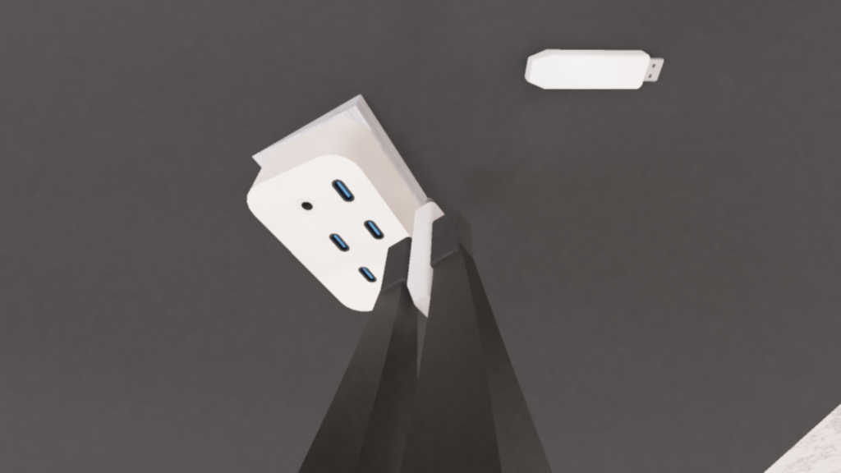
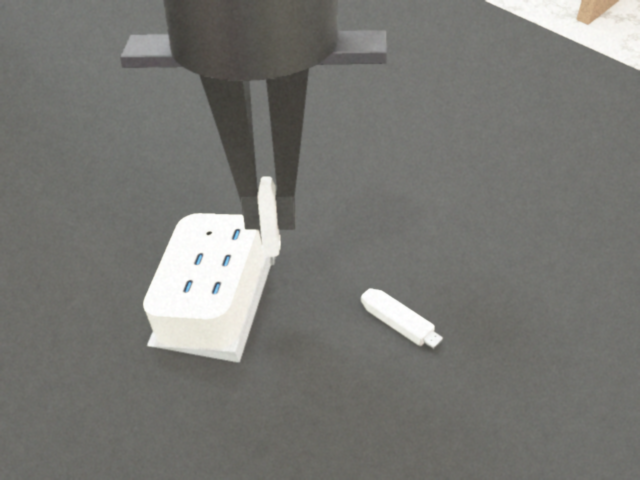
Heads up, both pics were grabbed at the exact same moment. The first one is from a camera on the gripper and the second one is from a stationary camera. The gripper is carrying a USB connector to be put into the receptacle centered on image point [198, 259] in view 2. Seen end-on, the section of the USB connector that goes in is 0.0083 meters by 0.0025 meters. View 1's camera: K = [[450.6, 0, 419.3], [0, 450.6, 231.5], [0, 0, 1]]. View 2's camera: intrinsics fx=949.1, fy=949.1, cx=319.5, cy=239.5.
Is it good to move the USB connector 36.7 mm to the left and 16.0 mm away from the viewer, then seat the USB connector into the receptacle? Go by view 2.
Not yet. Swing the USB connector's back end 6° to the left and 5° toward the viewer, pivoting on its tip. Twist it 9° clockwise, as seen from its back end. Then make that move, and guide it straight in.
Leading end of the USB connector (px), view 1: [434, 206]
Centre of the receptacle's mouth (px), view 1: [339, 242]
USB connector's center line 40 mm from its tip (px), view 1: [430, 285]
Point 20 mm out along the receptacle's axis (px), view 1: [328, 283]
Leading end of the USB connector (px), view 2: [272, 260]
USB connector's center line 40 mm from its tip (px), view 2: [267, 195]
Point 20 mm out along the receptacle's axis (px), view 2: [190, 231]
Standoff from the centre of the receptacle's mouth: 0.6 mm
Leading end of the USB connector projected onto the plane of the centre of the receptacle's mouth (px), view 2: [272, 261]
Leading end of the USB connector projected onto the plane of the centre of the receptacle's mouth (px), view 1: [434, 205]
